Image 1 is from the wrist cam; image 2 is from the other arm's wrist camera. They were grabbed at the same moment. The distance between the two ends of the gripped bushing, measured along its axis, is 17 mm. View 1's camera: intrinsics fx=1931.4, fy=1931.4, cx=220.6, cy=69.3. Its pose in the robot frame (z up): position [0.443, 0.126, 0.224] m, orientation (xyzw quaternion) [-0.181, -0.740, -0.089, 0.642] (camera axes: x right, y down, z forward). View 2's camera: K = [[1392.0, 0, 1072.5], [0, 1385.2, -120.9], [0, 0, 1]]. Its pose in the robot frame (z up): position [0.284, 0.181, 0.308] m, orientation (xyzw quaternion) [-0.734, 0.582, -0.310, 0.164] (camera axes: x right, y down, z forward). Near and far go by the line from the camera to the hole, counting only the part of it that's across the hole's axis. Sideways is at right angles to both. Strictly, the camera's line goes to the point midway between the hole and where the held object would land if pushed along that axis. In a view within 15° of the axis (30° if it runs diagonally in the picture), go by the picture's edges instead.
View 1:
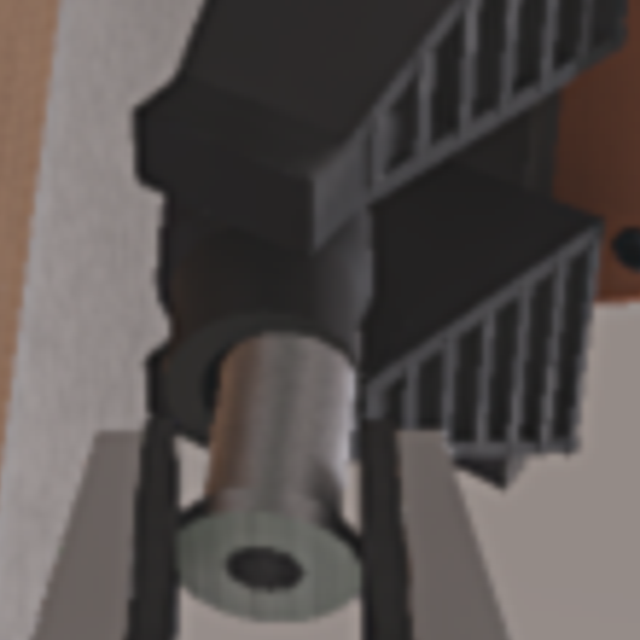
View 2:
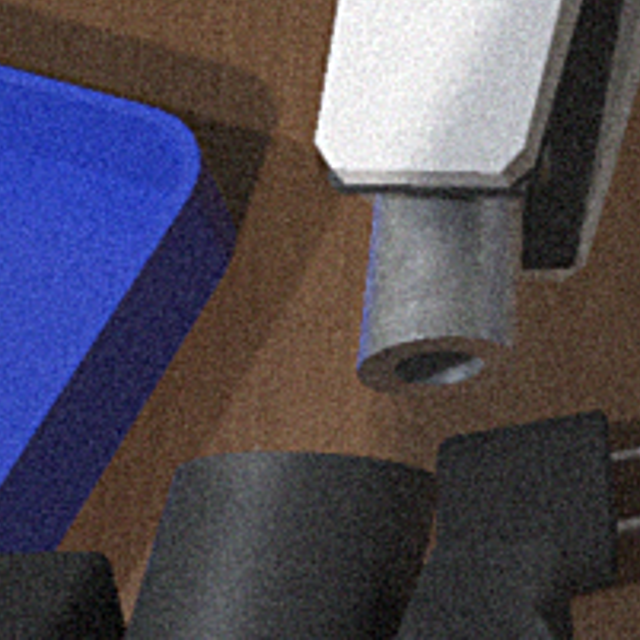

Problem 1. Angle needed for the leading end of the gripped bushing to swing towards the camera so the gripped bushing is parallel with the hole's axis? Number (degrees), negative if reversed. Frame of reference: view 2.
-9.2
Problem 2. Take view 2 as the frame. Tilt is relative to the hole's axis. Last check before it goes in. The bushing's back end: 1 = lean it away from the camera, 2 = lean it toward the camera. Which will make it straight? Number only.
2
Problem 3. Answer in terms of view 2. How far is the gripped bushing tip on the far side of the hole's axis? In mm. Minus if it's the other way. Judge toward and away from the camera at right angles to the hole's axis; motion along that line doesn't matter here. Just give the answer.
-4.1
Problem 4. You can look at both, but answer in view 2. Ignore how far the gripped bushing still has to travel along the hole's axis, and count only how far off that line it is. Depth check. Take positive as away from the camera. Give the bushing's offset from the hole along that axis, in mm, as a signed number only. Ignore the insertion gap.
-4.1
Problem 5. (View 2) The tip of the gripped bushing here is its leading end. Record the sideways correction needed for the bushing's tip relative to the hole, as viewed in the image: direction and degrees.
Left, 6.8°
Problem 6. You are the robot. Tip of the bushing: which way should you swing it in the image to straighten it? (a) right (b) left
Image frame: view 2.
b
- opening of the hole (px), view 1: (264, 388)
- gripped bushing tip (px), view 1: (288, 377)
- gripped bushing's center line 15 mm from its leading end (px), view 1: (267, 543)
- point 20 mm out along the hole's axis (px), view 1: (264, 575)
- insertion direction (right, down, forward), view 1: [0.02, -0.55, 0.84]
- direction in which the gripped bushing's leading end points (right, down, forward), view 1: [0.13, -0.67, 0.73]
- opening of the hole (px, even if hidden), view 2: (312, 477)
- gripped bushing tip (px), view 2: (438, 368)
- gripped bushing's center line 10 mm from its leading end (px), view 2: (447, 237)
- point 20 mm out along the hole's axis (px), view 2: (382, 196)
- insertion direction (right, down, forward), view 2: [0.04, 0.83, -0.56]
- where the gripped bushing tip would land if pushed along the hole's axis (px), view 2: (417, 469)
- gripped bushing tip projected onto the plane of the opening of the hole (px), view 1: (287, 320)
